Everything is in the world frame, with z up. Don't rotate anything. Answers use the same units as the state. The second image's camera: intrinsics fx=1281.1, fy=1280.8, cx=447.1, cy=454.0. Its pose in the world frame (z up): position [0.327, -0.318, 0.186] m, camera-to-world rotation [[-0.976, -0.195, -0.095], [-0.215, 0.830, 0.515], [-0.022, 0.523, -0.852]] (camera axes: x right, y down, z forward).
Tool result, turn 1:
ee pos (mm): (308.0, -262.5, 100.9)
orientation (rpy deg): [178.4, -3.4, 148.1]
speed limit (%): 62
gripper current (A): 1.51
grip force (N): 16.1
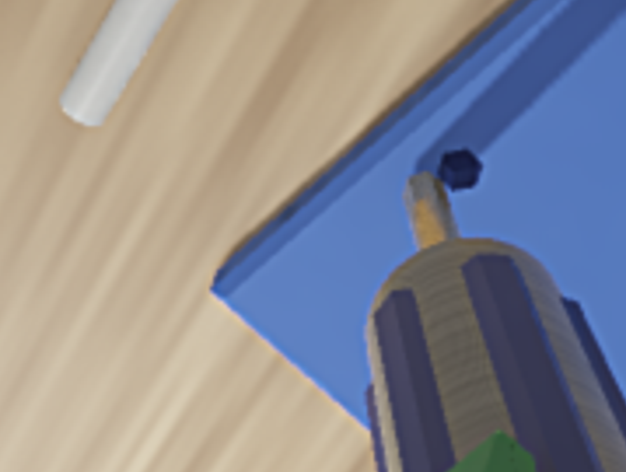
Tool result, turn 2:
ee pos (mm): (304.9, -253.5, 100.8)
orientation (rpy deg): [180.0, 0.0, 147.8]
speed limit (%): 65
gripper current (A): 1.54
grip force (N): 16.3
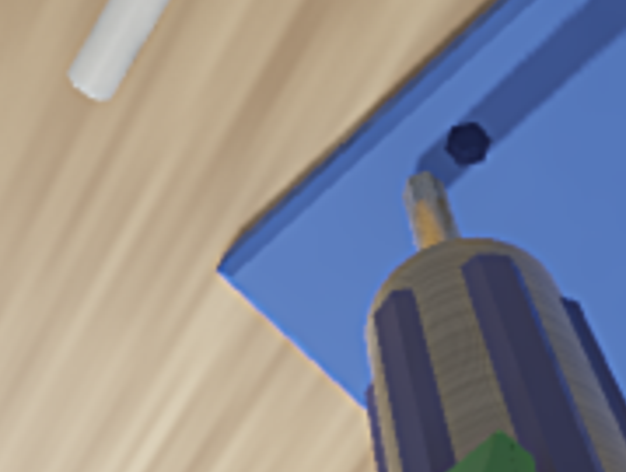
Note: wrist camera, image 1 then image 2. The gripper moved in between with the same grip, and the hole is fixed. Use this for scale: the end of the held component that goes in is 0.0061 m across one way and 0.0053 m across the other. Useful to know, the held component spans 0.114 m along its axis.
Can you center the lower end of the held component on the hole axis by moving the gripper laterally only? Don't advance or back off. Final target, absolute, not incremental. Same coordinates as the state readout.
(300.0, -260.8, 100.8)
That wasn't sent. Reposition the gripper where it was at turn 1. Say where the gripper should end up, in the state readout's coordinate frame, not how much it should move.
(308.0, -262.5, 100.9)
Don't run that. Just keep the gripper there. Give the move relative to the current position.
(0.0, 0.0, 0.0)
